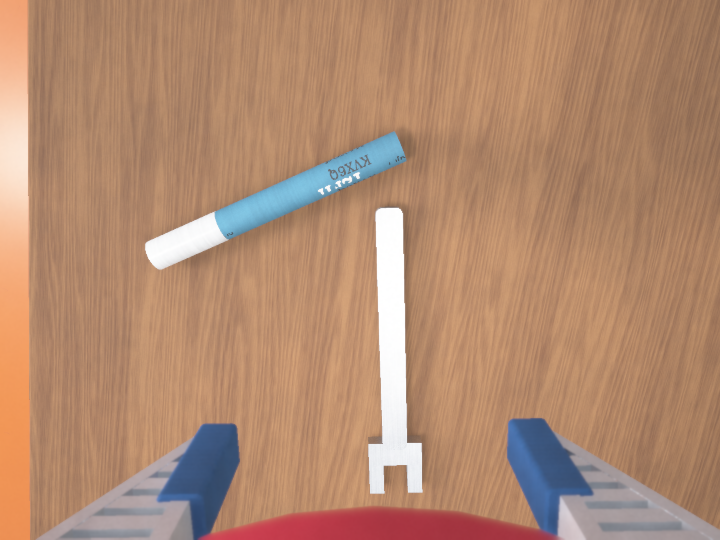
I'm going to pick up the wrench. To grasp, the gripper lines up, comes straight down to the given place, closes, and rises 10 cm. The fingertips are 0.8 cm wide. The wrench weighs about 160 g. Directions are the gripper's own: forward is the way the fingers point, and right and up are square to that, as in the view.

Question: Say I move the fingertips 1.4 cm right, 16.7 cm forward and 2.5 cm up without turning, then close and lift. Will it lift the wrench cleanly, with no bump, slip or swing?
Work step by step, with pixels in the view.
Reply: Open fingertips: [335, 233] and [453, 230]
Their height above the table: 0.4 cm
Way in: clear.
The fingers overlap it by 0.4 cm from their tips.
Width at the pads: 1.3 cm
Once gripped, the pads press on it head-on.
Weight: about 160 g
Center of mass: [392, 369], 7.7 cm horizontally from the middle of where it's gripped
The pads can hold that.
Answer: Yes.

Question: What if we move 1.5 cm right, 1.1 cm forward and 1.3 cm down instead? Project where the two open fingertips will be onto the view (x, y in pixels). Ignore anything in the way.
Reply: [311, 466] and [553, 462]

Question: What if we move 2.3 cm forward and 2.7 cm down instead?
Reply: [264, 487] and [483, 483]
